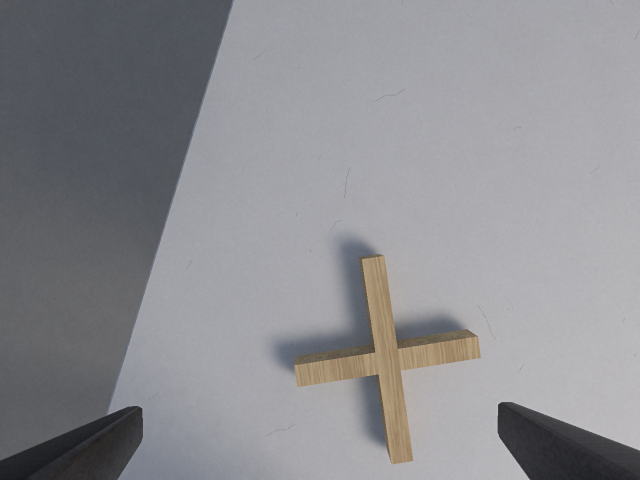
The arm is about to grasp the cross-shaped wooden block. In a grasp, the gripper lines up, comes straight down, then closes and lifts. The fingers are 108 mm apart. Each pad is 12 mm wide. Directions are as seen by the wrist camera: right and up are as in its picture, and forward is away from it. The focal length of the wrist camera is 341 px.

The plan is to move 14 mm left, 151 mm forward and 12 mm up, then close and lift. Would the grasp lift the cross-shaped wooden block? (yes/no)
no

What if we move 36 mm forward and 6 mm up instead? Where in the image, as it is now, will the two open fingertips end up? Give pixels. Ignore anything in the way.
[189, 361] and [452, 359]

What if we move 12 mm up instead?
[142, 384] and [497, 380]

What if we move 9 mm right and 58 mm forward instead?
[225, 356] and [452, 354]
